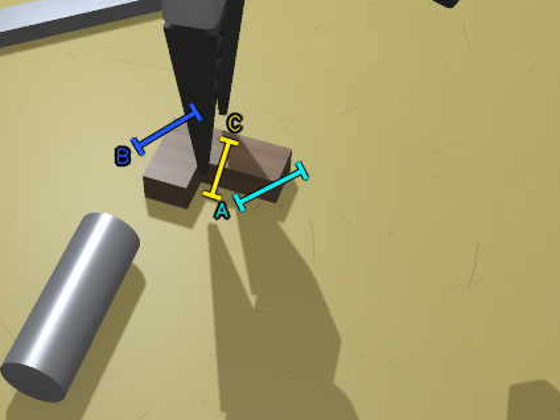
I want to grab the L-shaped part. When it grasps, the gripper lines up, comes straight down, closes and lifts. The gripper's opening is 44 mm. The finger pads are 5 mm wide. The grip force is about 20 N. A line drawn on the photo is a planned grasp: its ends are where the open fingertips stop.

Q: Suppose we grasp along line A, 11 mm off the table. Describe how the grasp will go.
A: It slips out as the fingers close.
